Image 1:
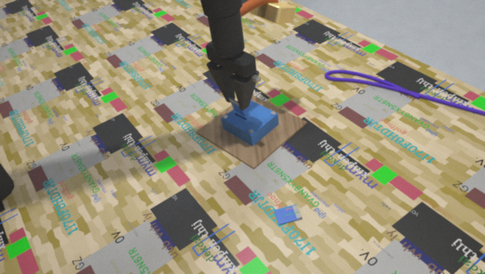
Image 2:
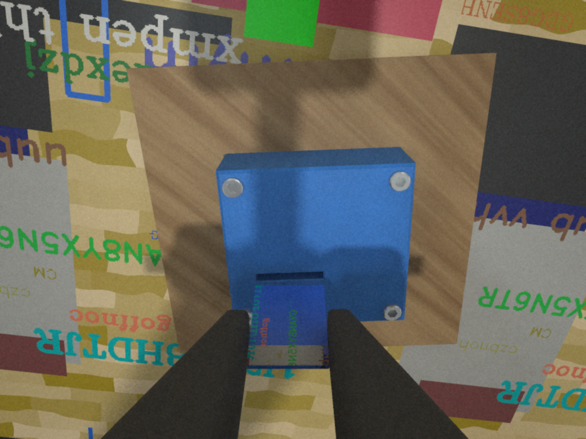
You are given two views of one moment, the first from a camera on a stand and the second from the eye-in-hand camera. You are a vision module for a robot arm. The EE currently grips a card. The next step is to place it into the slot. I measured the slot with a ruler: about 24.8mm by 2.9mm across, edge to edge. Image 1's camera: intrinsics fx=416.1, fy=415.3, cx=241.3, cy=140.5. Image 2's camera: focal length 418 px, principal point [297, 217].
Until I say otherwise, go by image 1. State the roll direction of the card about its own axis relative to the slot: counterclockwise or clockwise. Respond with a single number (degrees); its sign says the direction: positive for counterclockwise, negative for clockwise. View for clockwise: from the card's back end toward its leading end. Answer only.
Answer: -2

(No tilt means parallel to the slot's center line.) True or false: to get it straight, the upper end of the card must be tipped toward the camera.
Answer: False

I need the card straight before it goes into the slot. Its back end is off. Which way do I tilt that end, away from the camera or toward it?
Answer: Away from the camera.

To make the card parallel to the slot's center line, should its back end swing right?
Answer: yes

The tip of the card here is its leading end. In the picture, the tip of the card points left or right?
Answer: right
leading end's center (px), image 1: [240, 113]
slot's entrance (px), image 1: [240, 116]
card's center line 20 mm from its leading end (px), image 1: [236, 105]
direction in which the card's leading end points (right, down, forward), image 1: [0.28, 0.56, 0.78]
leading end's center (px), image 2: [289, 286]
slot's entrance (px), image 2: [289, 276]
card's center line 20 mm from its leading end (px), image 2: [288, 333]
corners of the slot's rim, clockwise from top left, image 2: [255, 274], [323, 272], [323, 279], [256, 281]
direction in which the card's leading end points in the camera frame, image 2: [0.00, -0.60, 0.80]
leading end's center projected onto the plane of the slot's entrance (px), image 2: [290, 276]
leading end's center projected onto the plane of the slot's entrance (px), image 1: [240, 116]

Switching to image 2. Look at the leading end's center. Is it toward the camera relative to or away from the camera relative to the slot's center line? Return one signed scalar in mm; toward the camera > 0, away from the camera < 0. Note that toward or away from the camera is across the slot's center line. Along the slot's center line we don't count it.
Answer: 0.0
